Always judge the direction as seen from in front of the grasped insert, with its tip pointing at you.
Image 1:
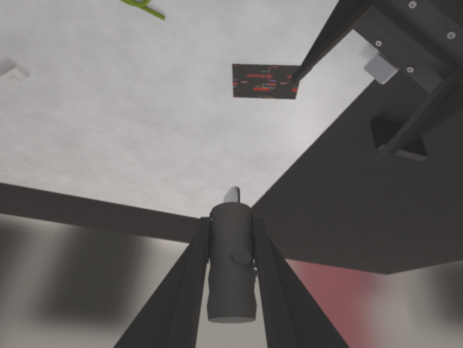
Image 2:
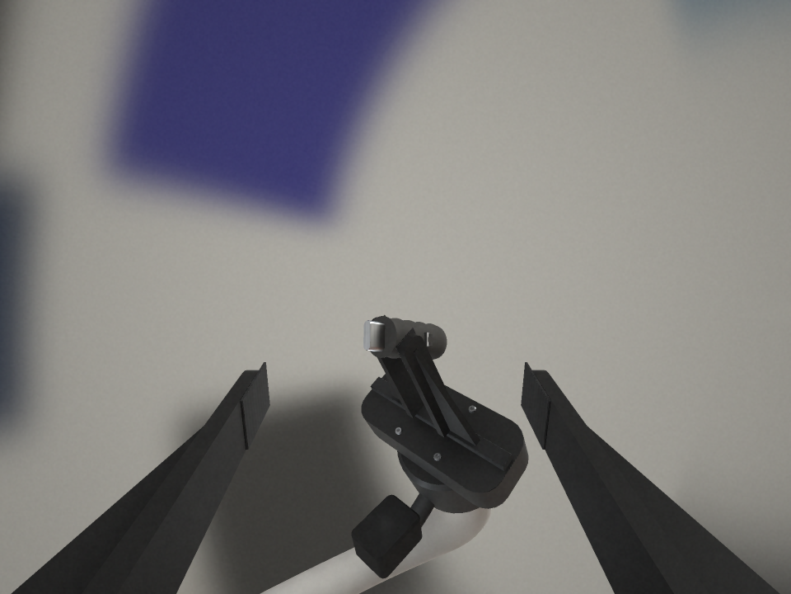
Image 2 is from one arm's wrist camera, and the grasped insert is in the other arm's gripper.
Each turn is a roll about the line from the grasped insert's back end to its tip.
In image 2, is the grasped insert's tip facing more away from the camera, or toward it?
toward

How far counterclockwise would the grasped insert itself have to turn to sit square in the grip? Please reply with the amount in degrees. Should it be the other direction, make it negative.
-23

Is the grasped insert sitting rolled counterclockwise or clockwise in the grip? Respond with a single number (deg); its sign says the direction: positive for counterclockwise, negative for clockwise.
23
